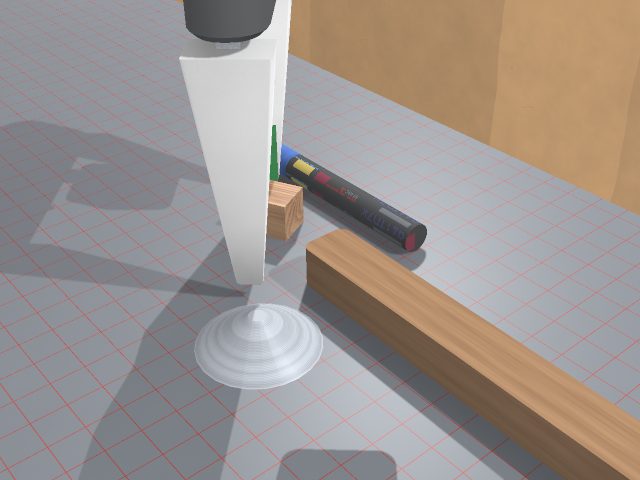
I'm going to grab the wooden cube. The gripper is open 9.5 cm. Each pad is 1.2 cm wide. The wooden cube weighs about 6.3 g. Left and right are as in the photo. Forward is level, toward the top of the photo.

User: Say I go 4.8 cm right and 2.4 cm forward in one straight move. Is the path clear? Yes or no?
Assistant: No
